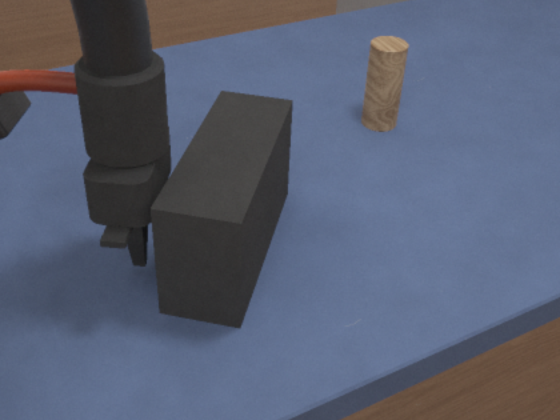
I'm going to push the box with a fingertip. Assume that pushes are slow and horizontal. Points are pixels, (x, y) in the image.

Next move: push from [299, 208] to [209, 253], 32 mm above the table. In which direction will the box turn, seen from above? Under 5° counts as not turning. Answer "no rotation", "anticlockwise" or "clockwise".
clockwise
